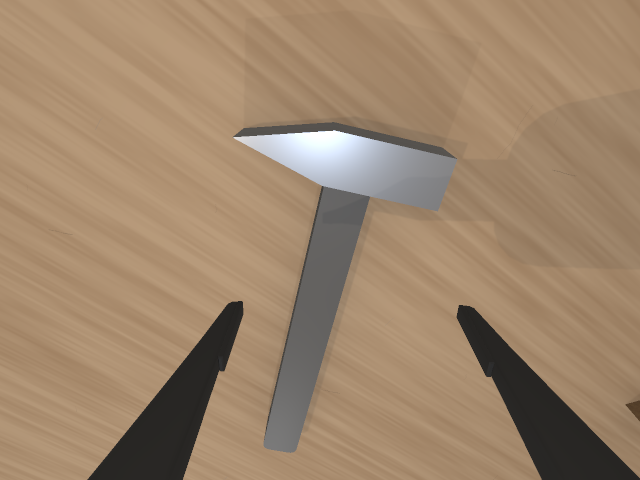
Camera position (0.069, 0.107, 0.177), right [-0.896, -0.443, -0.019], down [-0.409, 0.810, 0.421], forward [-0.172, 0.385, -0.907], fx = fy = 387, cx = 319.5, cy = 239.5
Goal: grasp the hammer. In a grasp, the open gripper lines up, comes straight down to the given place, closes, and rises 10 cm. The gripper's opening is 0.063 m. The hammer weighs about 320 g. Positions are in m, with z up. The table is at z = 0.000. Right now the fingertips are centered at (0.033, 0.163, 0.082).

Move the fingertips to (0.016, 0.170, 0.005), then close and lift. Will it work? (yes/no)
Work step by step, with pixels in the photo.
Open fingertips: (301, 241) and (430, 243)
Their height above the table: 0.005 m
Way in: clear.
The fingers overlap it by 0.012 m from their tips.
Width at the pads: 0.020 m
Once gripped, the pads press on it head-on.
Weight: about 320 g
Center of mass: (353, 184), 0.033 m horizontally from the middle of where it's gripped
The pads can hold that.
Answer: yes
